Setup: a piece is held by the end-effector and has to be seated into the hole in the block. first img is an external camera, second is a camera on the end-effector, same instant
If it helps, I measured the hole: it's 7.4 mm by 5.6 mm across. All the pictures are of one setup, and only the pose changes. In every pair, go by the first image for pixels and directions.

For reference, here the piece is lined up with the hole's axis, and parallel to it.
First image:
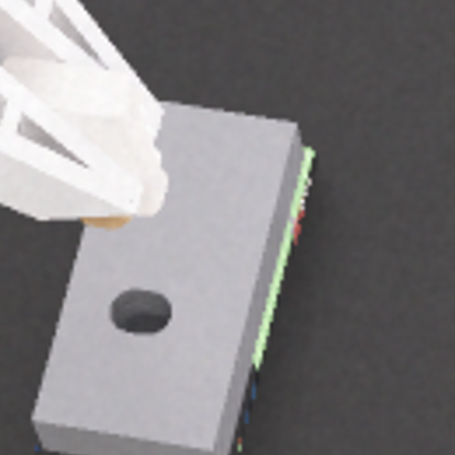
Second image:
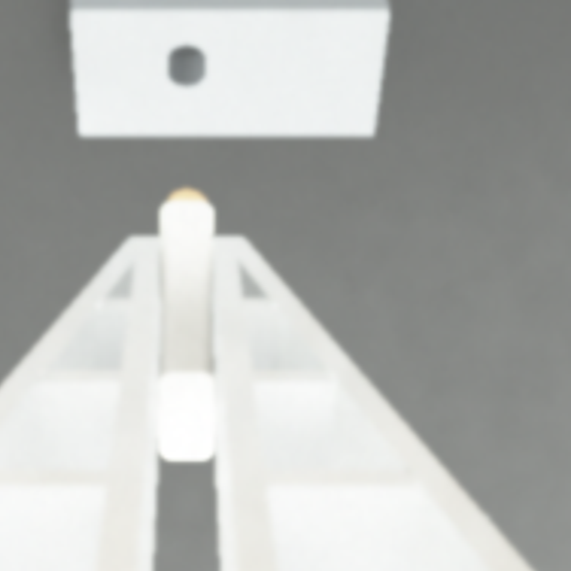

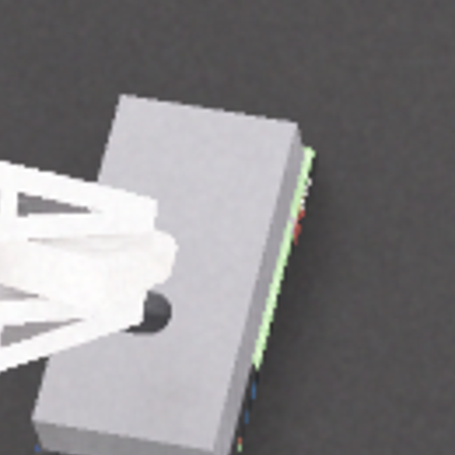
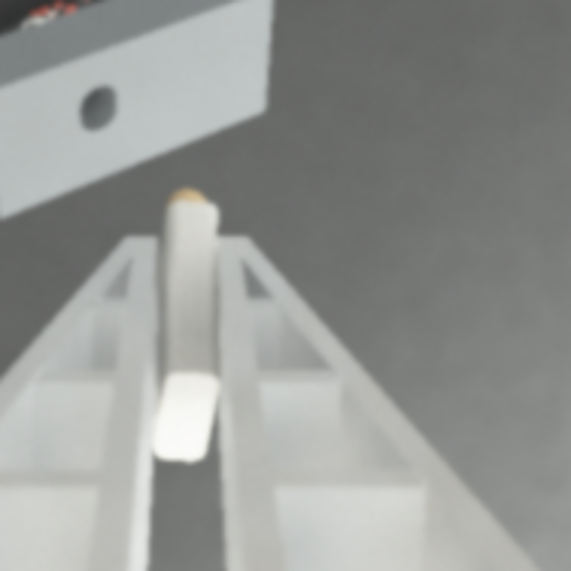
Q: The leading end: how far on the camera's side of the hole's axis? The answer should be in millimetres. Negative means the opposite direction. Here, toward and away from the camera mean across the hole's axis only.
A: 0

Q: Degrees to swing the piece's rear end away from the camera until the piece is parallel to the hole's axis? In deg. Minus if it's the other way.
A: 26.8

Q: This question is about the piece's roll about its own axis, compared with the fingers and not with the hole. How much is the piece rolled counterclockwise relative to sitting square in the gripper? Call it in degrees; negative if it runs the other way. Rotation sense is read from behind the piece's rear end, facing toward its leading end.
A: -7.0

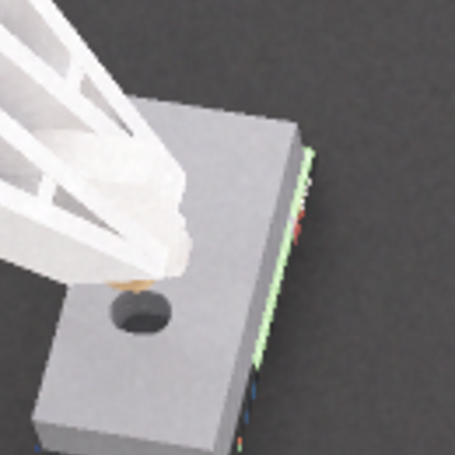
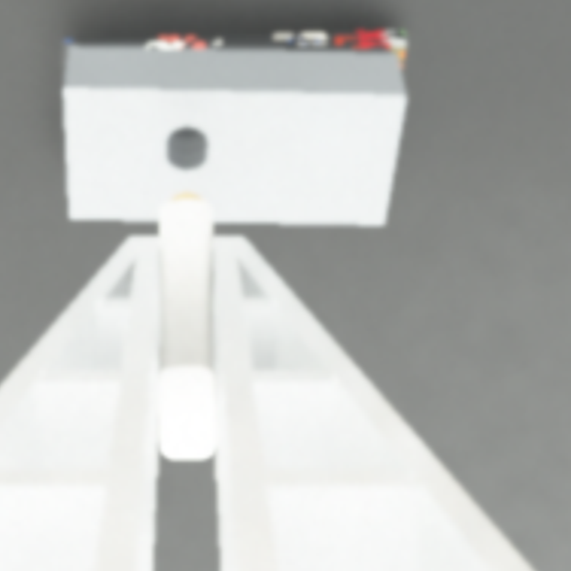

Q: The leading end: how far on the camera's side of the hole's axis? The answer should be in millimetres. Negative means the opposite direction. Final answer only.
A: 0

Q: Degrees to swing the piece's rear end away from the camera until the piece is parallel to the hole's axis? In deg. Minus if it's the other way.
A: 0.0

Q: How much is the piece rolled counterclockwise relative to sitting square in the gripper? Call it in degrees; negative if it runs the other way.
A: 1.0
